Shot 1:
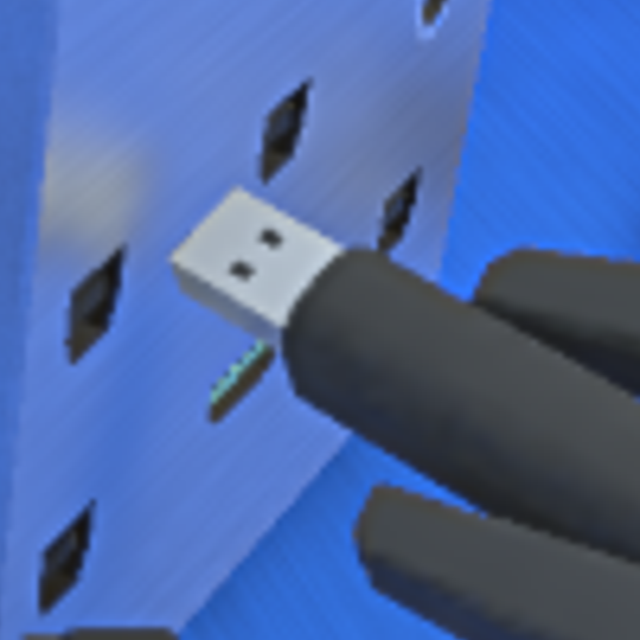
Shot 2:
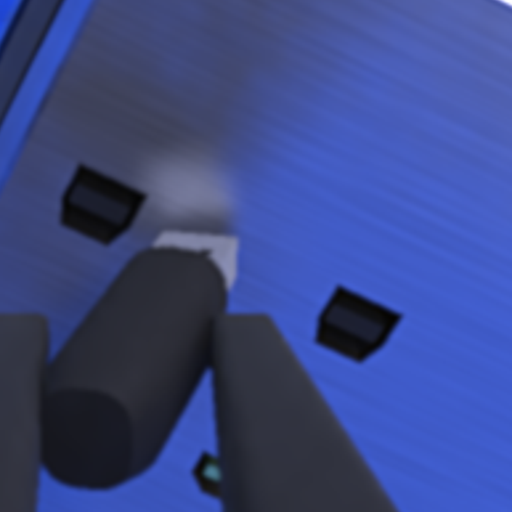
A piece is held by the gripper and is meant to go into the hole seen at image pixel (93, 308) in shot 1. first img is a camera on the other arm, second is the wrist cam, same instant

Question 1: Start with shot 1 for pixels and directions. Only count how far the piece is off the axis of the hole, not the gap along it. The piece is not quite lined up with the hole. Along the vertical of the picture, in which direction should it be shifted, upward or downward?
Downward
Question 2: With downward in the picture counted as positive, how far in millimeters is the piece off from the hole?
-7.4 mm
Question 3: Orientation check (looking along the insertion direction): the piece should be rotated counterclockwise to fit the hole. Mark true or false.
False
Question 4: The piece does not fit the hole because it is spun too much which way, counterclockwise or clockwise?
counterclockwise
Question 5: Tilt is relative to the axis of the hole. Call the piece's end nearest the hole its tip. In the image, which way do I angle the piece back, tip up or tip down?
Tip down
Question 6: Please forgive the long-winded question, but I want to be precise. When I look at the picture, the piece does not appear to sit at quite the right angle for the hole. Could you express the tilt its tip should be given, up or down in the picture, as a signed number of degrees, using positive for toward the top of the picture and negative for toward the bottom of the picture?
-8°
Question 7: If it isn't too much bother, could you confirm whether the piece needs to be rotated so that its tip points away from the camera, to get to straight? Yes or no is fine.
No
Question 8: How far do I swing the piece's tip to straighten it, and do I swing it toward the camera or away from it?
11°, toward the camera
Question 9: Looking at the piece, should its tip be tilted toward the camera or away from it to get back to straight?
toward
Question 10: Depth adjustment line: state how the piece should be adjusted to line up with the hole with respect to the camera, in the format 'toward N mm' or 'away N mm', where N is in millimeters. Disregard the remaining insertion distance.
toward 9.8 mm
